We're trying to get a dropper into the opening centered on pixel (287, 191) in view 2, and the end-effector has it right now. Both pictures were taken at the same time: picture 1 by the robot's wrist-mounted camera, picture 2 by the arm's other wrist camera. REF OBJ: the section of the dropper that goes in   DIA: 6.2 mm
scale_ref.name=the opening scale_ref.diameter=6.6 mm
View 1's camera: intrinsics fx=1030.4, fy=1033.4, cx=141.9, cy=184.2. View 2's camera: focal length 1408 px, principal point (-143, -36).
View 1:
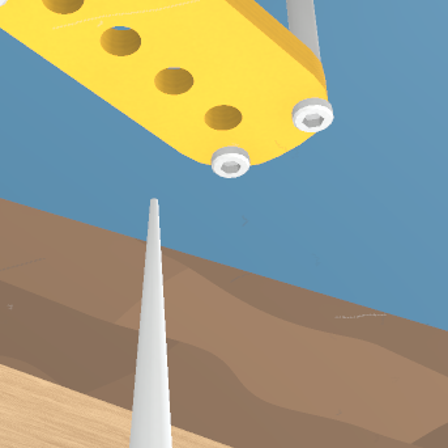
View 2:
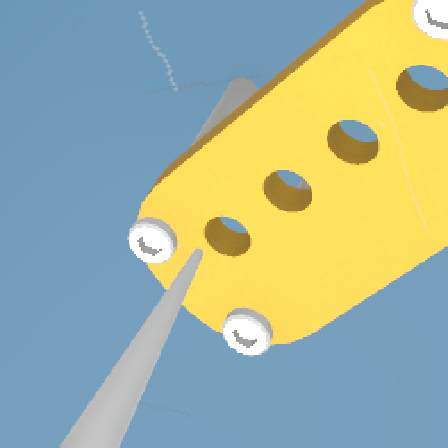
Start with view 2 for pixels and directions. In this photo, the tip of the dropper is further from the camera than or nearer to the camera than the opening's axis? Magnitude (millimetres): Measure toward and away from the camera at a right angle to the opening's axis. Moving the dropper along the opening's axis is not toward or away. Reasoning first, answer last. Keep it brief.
View 2: tip at (199, 252), opening at (287, 191)
View 1: tip at (154, 200), opening at (173, 81)
Let g be the gap along the axis, d the offset away from view 2's camera, and s the offset to the right in view 2
s ≈ -6.1 mm
In view 2 it looks 11.7 mm out along the axis: 0.58 g + 0.81 d + 0.02 s = 11.7
In view 1 it looks -3.1 mm across the axis (right is positive): 0.89 d + 0.46 s = -3.1
Solving: g = 20.8 mm, d = -0.3 mm
=> Nearer, 0.3 mm
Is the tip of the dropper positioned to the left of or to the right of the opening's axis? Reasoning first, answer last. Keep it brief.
Tip at (199, 252), opening at (287, 191)
Gap along the axis ≈ 20.9 mm
Pushed straight in, it lands at (246, 167)
Its miss has a component of 47.7 px to the left
Scale that way ≈ 7.77 px/mm
Offset = 47.7 / 7.77 = 6.1 mm
=> Left
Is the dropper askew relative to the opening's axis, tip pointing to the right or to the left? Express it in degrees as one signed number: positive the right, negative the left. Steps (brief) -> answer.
Tip at (199, 252)
30 mm back along its center line: (113, 406)
If it were straight, that would be at (113, 406)
The difference has a component of 0.0 px to the right
At about 9.69 px/mm, that's 0.0 / 9.69 = 0.0 mm
Its back end leans asin(0.0 / 30) = 0° that way
=> 0
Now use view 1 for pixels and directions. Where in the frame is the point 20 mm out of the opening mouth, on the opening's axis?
(174, 175)
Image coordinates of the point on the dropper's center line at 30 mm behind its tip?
(151, 372)
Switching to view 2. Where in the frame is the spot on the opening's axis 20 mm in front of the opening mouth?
(245, 275)
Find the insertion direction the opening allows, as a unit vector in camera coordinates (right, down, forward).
[0.50, -0.40, 0.77]
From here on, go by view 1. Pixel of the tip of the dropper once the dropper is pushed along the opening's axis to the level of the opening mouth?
(155, 103)
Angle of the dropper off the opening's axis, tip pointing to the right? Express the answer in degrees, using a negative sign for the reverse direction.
0
